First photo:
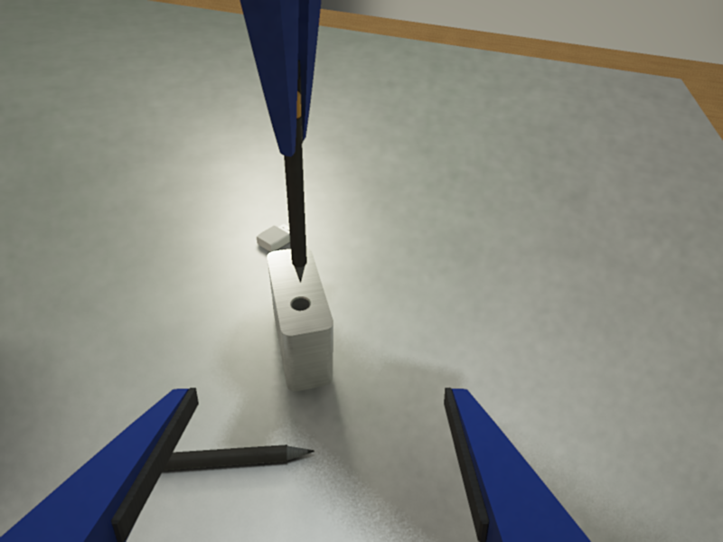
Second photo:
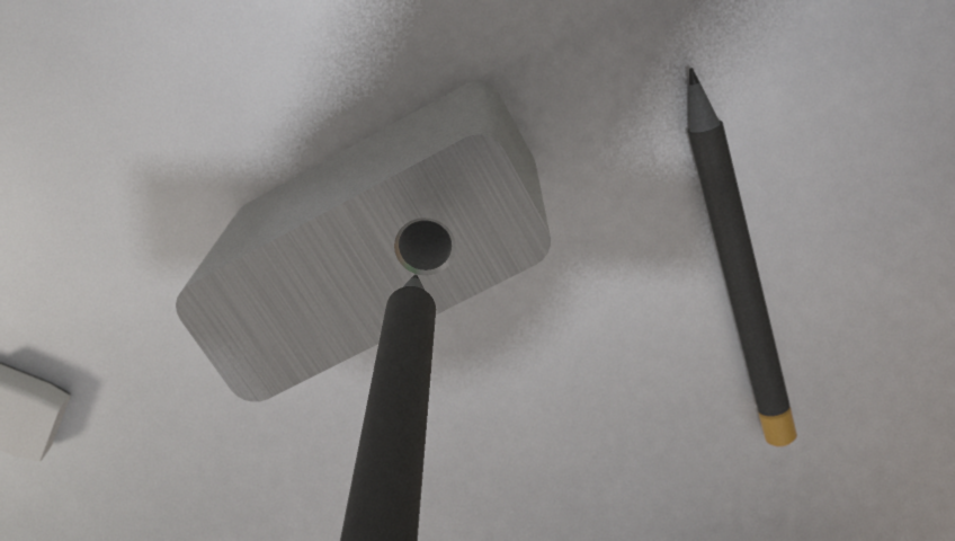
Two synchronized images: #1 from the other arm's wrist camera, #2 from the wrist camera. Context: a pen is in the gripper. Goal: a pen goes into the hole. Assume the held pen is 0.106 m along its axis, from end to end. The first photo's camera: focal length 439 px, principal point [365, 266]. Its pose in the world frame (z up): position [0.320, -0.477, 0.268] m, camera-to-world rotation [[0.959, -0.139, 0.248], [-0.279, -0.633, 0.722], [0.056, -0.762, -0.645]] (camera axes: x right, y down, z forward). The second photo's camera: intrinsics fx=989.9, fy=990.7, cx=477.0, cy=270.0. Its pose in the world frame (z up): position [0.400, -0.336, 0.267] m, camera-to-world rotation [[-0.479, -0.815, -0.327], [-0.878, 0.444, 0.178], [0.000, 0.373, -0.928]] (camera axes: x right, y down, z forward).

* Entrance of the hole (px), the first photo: [300, 303]
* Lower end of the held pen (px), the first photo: [300, 282]
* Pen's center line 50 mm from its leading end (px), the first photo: [296, 207]
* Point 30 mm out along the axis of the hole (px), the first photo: [298, 264]
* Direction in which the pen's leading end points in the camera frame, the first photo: [-0.05, 0.76, 0.65]
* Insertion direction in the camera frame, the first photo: [-0.06, 0.76, 0.65]
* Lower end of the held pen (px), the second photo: [415, 276]
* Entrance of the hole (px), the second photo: [425, 246]
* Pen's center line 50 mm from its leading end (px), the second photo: [396, 415]
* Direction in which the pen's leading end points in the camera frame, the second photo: [-0.01, -0.37, 0.93]
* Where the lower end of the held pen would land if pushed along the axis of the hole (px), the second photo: [420, 245]
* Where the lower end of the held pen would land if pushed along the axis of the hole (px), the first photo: [301, 302]
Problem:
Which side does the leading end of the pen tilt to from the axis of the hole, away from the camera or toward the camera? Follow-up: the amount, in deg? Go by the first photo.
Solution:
0°
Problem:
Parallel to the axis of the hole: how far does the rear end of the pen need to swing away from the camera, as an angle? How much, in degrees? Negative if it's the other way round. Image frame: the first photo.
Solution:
0
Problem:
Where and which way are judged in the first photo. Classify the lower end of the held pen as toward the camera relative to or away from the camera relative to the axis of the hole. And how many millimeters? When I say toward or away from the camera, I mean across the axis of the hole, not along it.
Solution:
Away, 0.8 mm
